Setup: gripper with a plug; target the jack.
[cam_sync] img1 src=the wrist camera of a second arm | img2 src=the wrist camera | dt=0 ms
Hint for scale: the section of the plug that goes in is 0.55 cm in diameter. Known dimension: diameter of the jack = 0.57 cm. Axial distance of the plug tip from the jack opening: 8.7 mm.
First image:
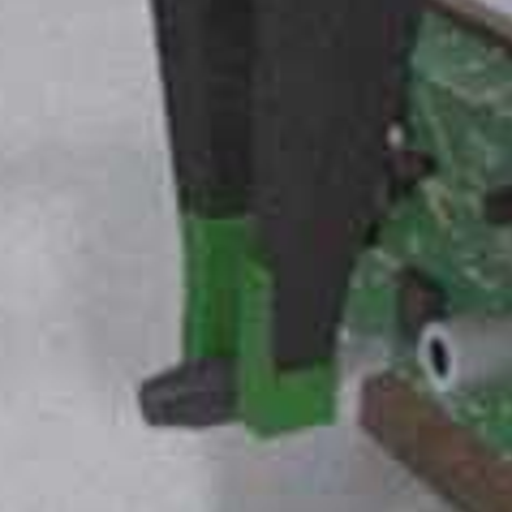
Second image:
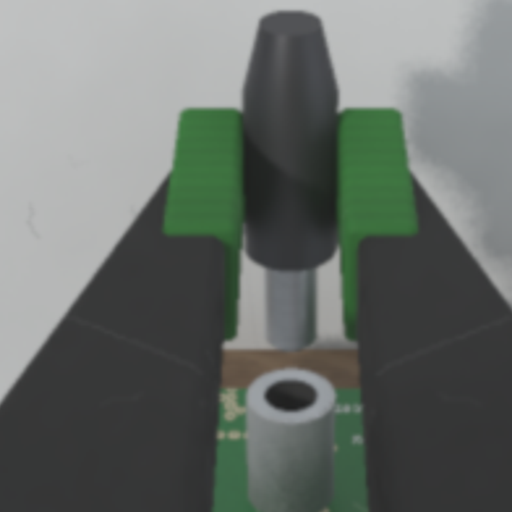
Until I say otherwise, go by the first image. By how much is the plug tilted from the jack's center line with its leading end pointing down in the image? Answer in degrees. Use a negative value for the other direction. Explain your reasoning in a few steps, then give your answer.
Leading end at [385, 350]
30 mm back along its center line: [185, 396]
If it were straight, that would be at [184, 396]
The difference has a component of 0.0 px down in the image
At about 7.86 px/mm, that's 0.0 / 7.86 = 0.0 mm
Its tail end leans asin(0.0 / 30) = 0° that way
=> 0
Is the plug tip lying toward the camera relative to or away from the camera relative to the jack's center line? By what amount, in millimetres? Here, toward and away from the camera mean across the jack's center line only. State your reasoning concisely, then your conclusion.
The first image: leading end at [385, 350], jack at [438, 357]
The second image: leading end at [290, 341], jack at [291, 395]
Let g be the gap along the axis, d the offset away from the first image's camera, and s the offset downward in the first image
s ≈ -2.6 mm
In the first image it looks 6.7 mm out along the axis: 0.86 g + 0.51 d = 6.7
In the second image it looks 0.0 mm across the axis (right is positive): 0.85 d - 0.52 s = 0.0
Solving: g = 8.7 mm, d = -1.6 mm
=> 1.6 mm toward
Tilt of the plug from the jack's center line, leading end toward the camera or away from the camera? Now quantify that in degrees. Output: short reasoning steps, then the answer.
If it were straight, the plug would be seen about 61° from end-on
It's seen about 61° from end-on
Its tail end leans 61 - 61 = 0°
=> 0°
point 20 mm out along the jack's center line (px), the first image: [311, 387]
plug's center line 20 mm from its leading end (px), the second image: [290, 165]
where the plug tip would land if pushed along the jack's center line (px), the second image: [290, 413]
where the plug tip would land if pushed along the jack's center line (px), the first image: [440, 337]
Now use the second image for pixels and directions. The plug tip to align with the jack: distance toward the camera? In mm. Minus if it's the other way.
-3.1
